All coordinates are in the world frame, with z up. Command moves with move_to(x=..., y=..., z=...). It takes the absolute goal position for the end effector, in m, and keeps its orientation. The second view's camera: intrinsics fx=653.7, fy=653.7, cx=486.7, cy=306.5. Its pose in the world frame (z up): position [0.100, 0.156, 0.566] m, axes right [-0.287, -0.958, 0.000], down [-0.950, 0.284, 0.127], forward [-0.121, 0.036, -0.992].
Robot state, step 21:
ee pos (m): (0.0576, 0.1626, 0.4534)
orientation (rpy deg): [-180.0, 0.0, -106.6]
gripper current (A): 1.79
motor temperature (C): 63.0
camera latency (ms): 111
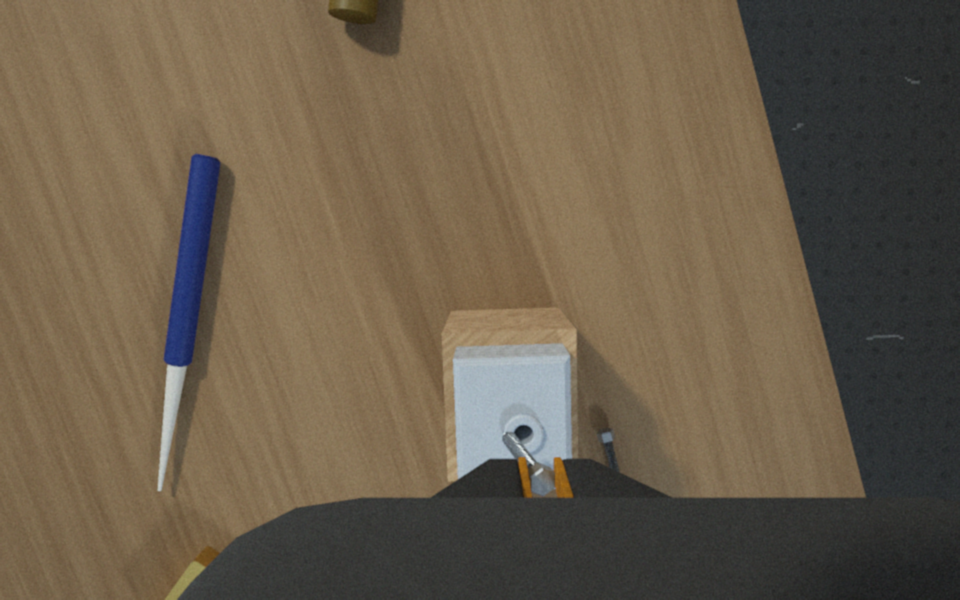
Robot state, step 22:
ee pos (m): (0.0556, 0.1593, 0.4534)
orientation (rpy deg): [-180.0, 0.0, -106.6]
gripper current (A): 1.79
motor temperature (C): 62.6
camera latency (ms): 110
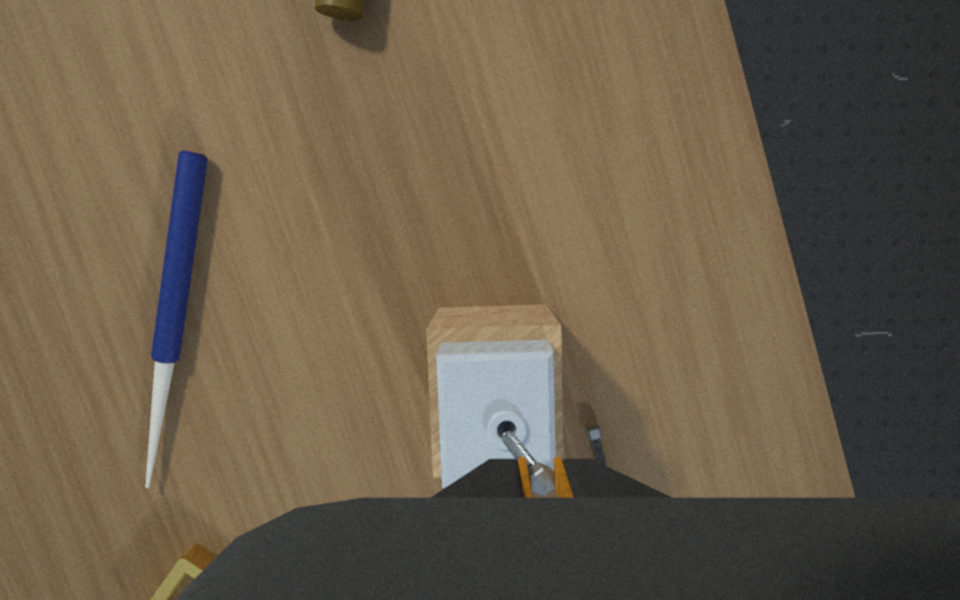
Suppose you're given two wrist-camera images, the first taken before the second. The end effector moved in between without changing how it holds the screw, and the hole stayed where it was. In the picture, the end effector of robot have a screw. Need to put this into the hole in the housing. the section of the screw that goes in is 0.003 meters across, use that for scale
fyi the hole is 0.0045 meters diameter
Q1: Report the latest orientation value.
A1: [-180.0, 0.0, -106.6]

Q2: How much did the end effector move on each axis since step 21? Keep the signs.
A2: (-0.0020, -0.0033, 0.0000)

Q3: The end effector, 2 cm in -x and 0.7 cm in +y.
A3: move_to(x=0.0356, y=0.1663, z=0.4534)
